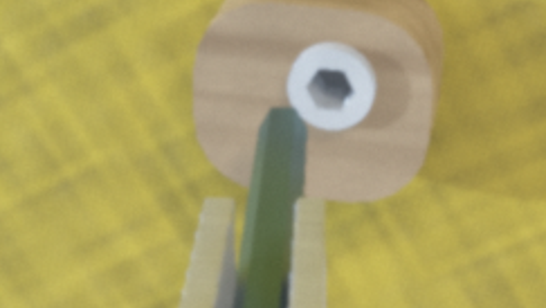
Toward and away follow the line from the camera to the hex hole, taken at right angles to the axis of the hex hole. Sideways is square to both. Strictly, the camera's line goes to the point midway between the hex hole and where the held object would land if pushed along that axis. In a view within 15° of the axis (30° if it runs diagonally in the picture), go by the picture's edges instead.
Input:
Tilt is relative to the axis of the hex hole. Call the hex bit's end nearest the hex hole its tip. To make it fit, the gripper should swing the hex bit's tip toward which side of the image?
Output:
Right
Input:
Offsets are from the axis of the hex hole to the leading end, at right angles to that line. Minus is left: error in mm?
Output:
-4.1 mm
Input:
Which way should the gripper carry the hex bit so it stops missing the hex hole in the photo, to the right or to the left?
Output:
It should carry it to the right.
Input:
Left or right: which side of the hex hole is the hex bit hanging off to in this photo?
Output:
left
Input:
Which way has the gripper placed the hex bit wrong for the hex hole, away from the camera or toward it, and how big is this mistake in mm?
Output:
Away from the camera, 4.6 mm.
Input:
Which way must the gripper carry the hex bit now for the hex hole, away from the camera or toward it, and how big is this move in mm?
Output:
Toward the camera, 4.6 mm.
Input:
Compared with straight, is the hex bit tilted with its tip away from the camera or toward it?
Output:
It's tilted with its tip away from the camera.
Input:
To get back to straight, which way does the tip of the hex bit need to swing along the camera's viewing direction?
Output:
Toward the camera
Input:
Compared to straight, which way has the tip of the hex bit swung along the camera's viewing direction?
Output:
Away from the camera
